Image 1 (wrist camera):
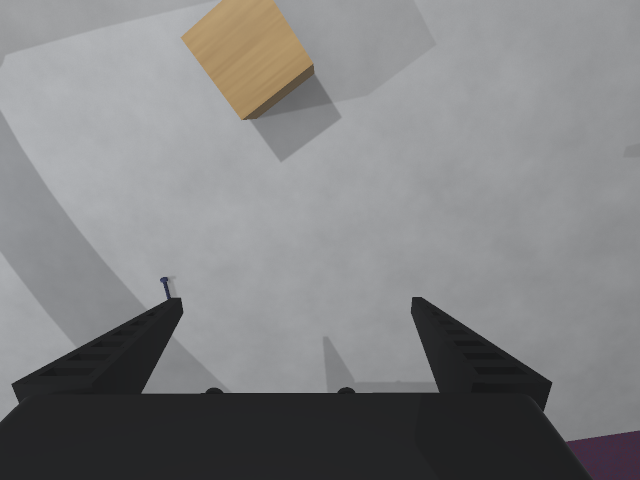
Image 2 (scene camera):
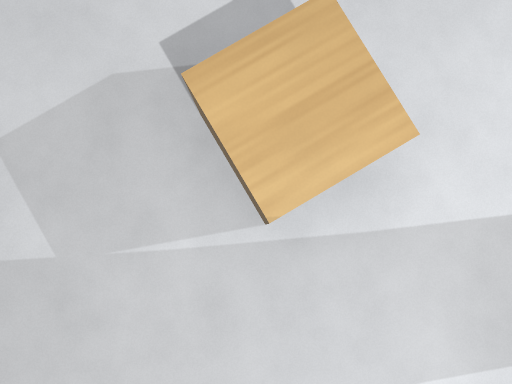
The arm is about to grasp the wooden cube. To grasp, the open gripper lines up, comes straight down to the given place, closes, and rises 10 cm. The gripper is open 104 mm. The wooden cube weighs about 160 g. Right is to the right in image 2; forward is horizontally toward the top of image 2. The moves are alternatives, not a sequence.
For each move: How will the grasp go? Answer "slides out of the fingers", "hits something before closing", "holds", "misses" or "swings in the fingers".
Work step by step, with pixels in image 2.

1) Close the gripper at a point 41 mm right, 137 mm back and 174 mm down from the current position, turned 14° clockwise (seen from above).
Open fingertips: [209, 121] and [424, 191]
Their height above the table: 20 mm
Way in: a finger hits the wooden cube at [191, 81].
Answer: hits something before closing

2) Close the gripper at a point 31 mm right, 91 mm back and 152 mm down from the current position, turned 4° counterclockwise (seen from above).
Open fingertips: [175, 39] and [421, 44]
Their height above the table: 42 mm
Way in: clear.
The fingers overlap it by 23 mm from their tips.
They meet a corner or a slope.
That's too steep for friction to hold.
Answer: slides out of the fingers
